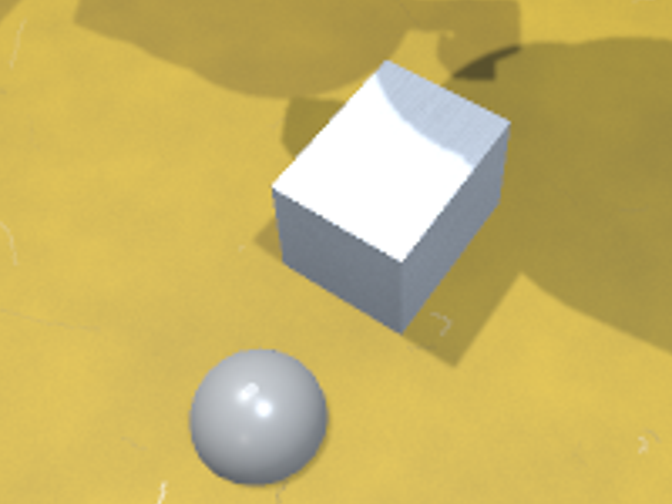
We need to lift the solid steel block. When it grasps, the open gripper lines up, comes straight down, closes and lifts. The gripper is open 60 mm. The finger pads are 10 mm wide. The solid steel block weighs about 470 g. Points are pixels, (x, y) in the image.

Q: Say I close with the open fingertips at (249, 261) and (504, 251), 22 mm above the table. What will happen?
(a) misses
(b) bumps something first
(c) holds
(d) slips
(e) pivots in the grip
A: d
